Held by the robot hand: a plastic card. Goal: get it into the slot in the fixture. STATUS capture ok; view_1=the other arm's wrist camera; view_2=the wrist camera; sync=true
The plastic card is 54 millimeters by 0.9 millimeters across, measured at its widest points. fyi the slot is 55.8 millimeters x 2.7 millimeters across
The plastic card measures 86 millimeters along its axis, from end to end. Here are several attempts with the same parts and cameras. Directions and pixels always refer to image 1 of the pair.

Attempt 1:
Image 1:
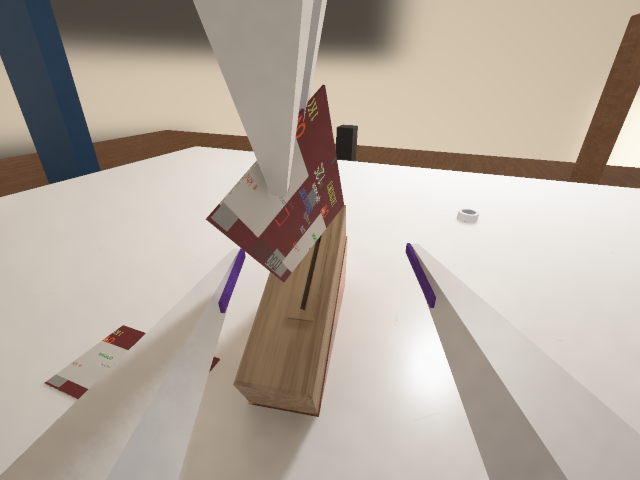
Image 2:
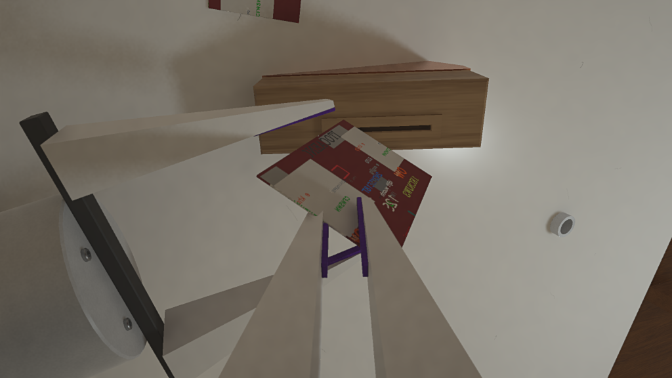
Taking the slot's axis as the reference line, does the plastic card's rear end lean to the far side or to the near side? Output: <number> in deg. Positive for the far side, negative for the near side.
-20
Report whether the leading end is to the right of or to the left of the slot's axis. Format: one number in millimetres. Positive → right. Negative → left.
3
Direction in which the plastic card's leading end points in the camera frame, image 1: [0.14, 0.33, 0.94]
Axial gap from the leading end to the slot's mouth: 24 mm

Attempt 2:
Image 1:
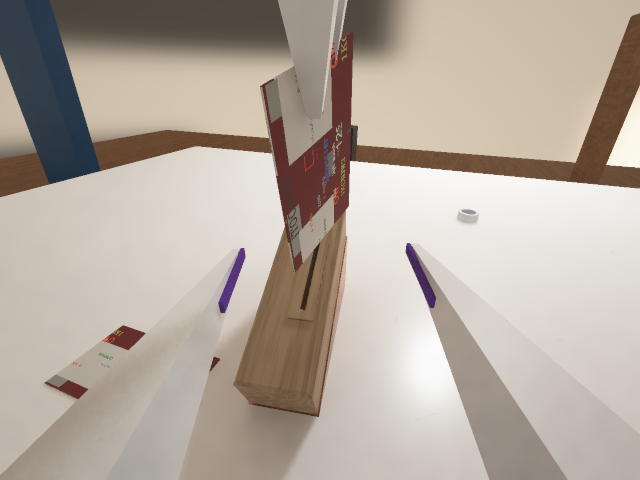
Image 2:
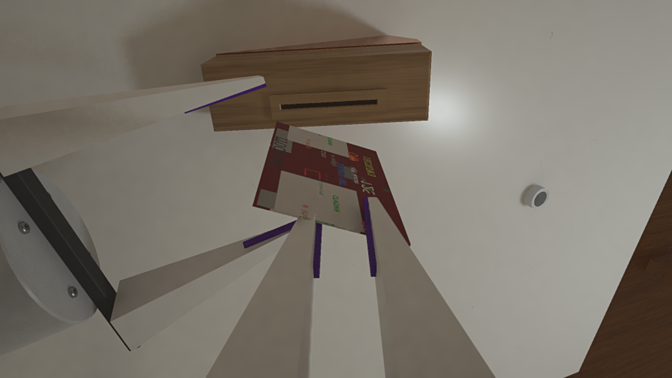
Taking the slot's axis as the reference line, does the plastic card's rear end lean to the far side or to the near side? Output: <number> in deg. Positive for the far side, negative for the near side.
3
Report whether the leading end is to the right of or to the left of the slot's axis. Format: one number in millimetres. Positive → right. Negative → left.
8
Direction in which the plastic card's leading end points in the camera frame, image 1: [0.05, 0.67, 0.74]
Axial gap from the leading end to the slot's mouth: 31 mm

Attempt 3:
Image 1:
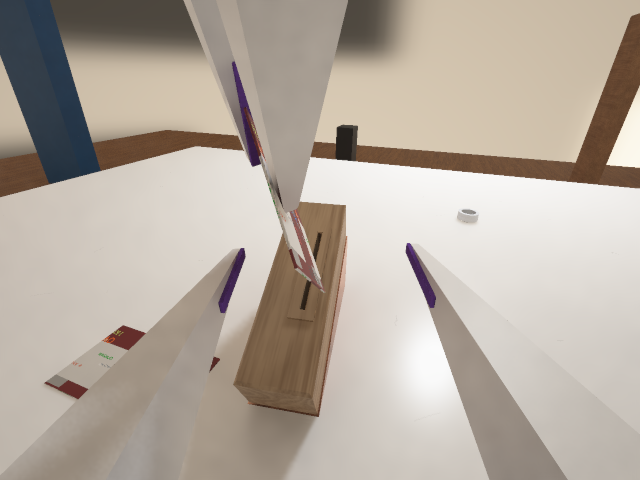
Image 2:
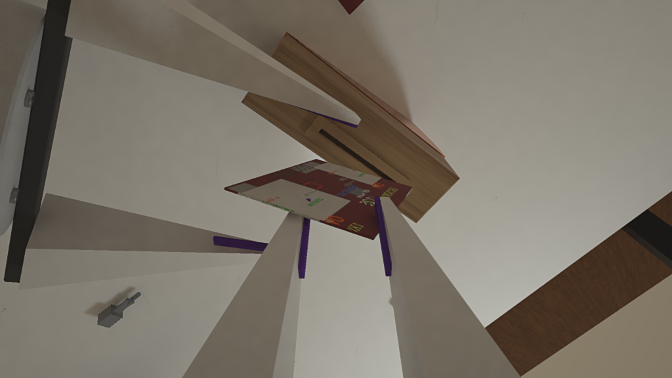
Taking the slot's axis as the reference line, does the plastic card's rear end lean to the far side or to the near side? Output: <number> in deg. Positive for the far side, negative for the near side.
-25
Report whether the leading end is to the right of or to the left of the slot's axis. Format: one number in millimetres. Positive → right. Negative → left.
0
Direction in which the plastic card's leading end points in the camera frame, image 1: [0.10, 0.24, 0.97]
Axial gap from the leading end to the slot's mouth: 21 mm

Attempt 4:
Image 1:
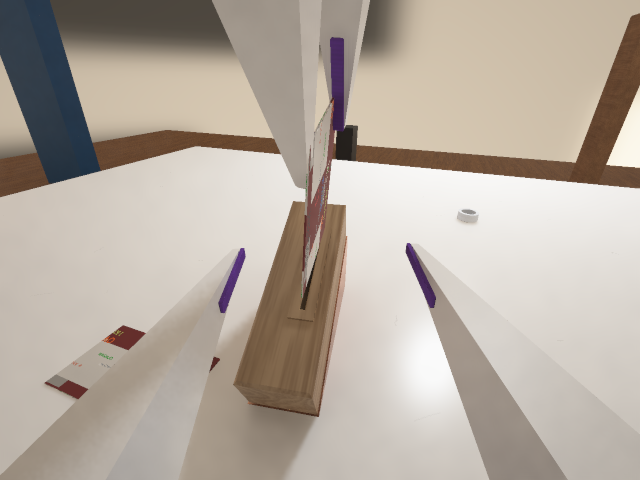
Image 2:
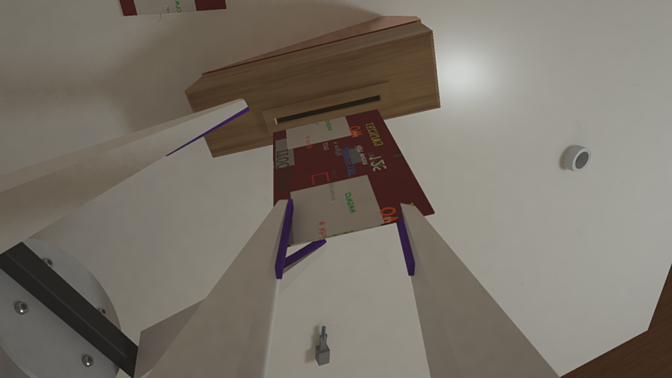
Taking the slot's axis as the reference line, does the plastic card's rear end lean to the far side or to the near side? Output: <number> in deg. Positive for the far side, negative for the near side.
4
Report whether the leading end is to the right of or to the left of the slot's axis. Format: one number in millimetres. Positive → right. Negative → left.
2
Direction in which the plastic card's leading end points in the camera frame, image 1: [-0.07, 0.70, 0.71]
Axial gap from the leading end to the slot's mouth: 10 mm

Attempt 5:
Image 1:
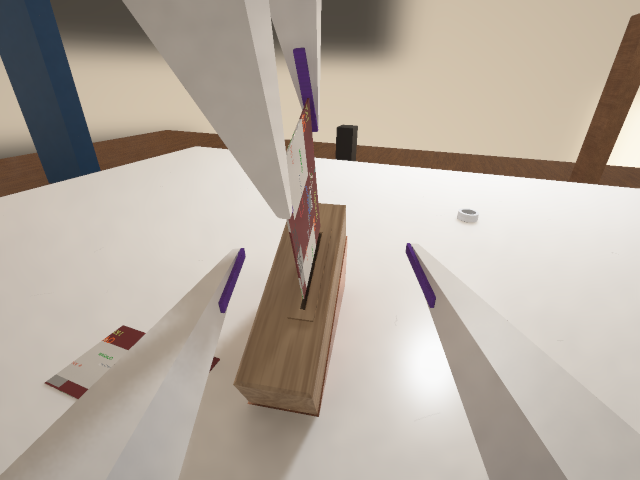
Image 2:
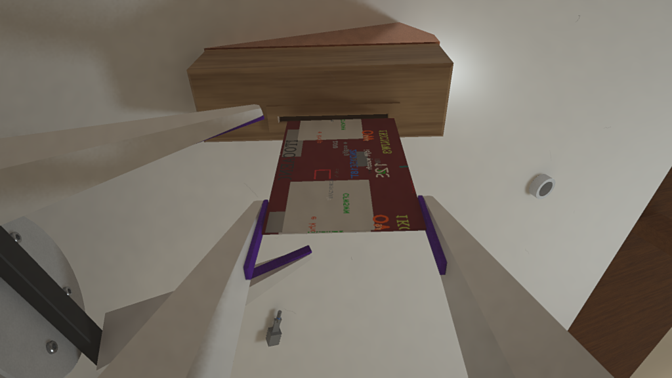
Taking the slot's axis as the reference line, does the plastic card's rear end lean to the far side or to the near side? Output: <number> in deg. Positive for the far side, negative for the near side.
0
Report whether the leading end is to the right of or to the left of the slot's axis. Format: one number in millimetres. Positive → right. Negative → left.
1
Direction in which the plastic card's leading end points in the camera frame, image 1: [0.06, 0.64, 0.77]
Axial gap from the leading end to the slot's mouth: 3 mm
